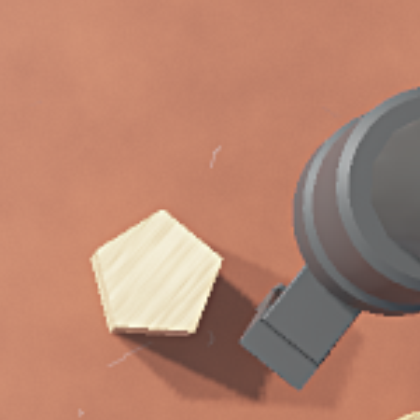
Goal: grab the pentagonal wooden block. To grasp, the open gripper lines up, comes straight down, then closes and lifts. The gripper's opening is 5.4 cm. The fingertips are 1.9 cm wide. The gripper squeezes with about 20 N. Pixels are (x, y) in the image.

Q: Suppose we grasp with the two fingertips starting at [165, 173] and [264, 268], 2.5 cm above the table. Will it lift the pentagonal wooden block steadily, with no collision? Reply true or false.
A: false
